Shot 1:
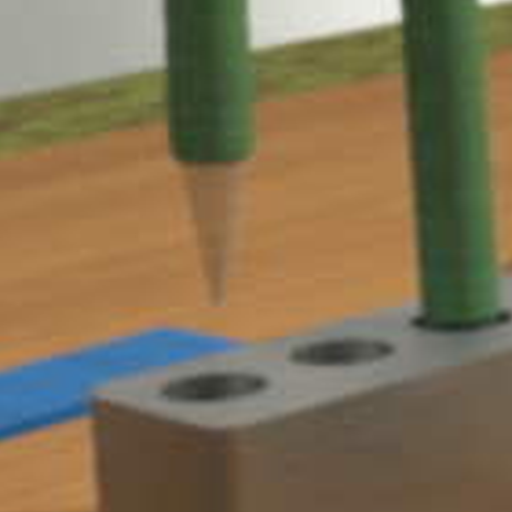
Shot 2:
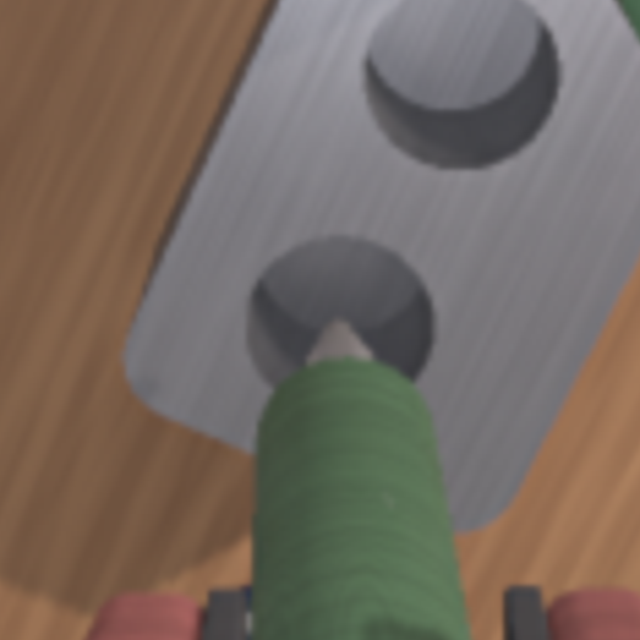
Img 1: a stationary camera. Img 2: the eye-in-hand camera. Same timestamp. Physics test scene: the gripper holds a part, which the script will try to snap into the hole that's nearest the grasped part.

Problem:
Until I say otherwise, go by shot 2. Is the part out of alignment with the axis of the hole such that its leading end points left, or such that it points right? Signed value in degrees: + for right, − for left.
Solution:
-2.0
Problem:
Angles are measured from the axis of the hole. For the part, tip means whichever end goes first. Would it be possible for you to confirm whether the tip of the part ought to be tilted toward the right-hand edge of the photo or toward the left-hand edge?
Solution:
It ought to be tilted toward the right-hand edge.
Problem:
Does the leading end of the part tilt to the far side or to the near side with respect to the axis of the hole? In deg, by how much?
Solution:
0.0°
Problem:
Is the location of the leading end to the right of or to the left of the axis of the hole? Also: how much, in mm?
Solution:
Left, 0.2 mm
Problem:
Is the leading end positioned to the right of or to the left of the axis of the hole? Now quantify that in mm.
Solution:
Left, 0.2 mm
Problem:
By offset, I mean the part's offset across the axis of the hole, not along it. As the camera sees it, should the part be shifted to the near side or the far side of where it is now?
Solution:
the far side
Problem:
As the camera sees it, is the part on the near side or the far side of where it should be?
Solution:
the near side
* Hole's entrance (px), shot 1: (213, 387)
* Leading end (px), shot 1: (219, 301)
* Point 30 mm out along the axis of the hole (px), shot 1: (197, 178)
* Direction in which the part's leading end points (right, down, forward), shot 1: [0.04, 0.99, 0.10]
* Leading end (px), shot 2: (337, 332)
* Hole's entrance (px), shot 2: (340, 327)
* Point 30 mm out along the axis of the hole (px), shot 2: (335, 471)
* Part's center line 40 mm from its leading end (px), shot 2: (354, 560)
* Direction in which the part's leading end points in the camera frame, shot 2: [-0.02, -0.27, 0.96]
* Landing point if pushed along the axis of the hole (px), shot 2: (339, 285)
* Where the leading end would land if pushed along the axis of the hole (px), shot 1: (225, 380)
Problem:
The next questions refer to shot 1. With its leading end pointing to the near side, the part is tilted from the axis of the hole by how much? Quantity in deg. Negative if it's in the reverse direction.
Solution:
-1.1
